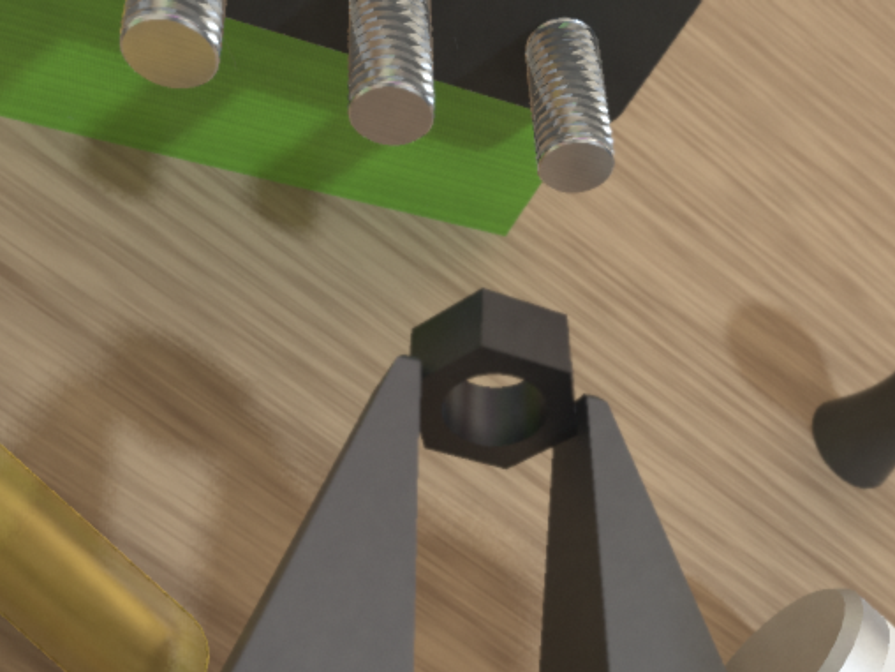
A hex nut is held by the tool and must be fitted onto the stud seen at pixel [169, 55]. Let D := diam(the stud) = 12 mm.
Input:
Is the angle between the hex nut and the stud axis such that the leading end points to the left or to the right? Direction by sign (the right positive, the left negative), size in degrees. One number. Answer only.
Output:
5
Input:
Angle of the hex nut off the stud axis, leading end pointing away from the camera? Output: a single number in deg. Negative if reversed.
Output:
13
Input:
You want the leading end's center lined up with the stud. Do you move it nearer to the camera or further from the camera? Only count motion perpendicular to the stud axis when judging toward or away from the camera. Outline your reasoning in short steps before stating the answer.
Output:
Leading end at (495, 352), stud at (169, 55)
Gap along the axis ≈ 34.5 mm
Pushed straight on, it lands at (481, 146)
Its miss has a component of 62.7 px further from the camera
Scale that way ≈ 5.57 px/mm
Offset = 62.7 / 5.57 = 11.3 mm
Answer: Nearer
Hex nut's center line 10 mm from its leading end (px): (495, 410)
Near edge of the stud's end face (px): (163, 17)
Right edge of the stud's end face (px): (218, 59)
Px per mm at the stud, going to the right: 8.6
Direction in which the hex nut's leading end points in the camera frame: [-0.04, -0.75, 0.66]
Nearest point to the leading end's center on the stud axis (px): (140, 283)
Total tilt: 14°
